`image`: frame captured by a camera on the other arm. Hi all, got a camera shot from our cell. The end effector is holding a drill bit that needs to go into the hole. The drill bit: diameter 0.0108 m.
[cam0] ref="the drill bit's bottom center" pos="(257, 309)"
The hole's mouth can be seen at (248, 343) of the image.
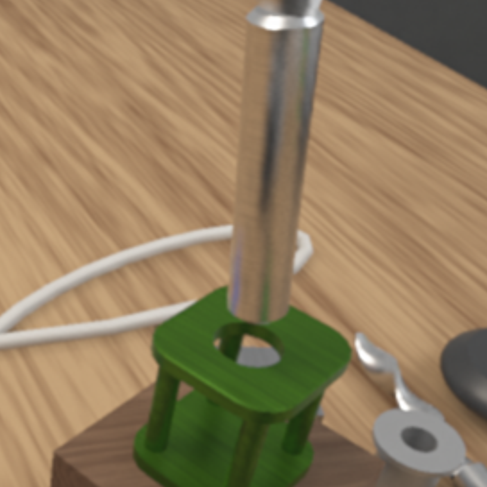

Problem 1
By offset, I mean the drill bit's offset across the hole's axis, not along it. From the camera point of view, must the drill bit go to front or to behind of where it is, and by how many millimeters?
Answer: To behind, 5 mm
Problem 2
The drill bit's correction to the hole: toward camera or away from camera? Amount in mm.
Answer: Away from camera, 5 mm.
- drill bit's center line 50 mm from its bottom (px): (284, 21)
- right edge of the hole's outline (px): (284, 352)
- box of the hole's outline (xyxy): [213, 321, 284, 366]
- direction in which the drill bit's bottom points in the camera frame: [0.07, 0.78, 0.62]
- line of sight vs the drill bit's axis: 55°
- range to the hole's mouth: 16.8 cm
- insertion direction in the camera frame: [-0.06, 0.76, 0.65]
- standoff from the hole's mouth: 11 mm
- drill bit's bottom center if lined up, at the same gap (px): (261, 296)
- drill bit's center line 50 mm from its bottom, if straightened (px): (334, 25)
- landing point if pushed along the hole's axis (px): (244, 357)
